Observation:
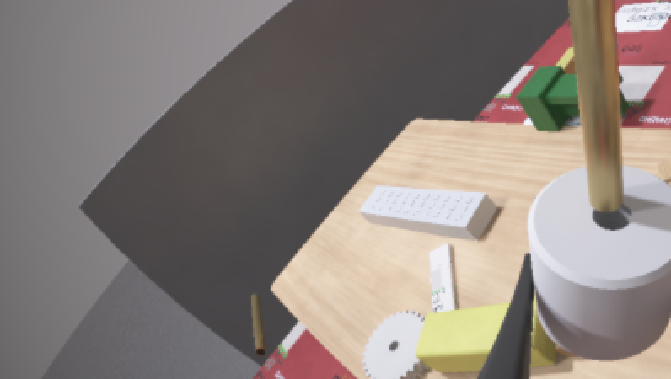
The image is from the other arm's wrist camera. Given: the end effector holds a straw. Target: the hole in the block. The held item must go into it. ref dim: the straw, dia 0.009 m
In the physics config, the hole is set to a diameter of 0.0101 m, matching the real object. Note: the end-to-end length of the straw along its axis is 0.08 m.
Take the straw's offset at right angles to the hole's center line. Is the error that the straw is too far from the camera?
Yes
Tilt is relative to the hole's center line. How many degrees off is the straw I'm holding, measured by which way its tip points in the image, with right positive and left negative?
5°
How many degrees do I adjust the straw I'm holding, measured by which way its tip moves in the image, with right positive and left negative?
-5°
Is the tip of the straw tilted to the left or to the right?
The tip is tilted to the right.
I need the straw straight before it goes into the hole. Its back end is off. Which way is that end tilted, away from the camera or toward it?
Toward the camera.
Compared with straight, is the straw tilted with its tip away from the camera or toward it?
It's tilted with its tip away from the camera.
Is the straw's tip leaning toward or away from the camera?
It's leaning away from the camera.
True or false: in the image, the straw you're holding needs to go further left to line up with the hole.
False
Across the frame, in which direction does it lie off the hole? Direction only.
left
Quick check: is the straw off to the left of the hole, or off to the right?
It's off to the left.
